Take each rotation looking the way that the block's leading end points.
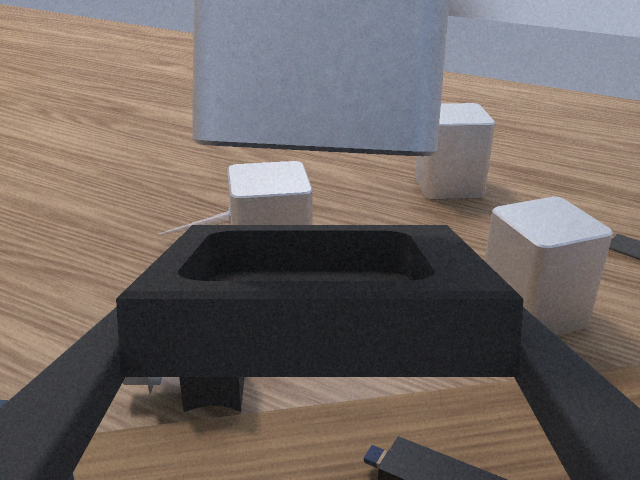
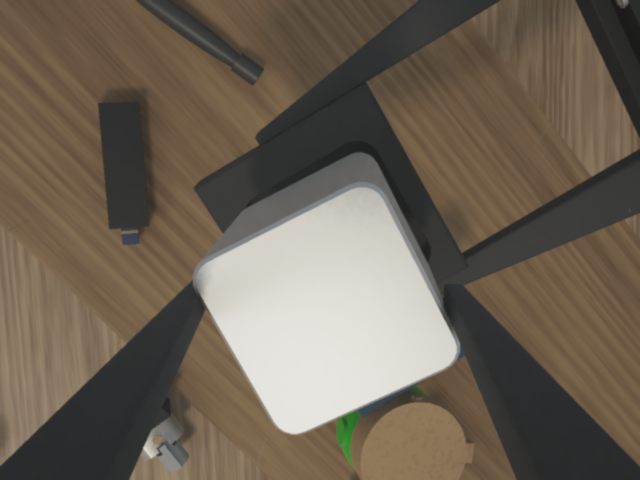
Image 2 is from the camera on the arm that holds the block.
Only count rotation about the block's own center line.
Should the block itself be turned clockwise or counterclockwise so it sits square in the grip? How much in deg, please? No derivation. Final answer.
Clockwise, 28 deg
